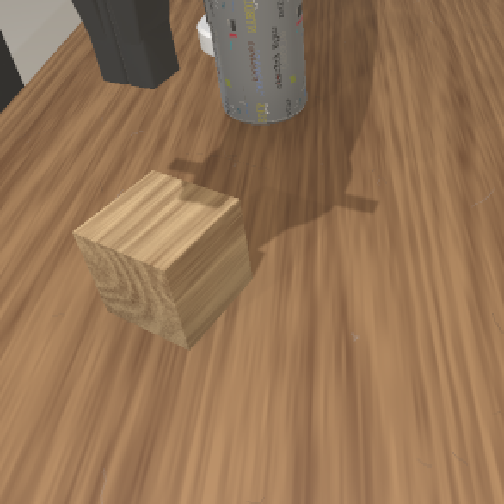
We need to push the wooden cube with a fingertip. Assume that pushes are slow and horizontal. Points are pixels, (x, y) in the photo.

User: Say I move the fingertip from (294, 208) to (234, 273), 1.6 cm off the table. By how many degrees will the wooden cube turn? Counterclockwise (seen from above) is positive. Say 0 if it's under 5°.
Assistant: -23
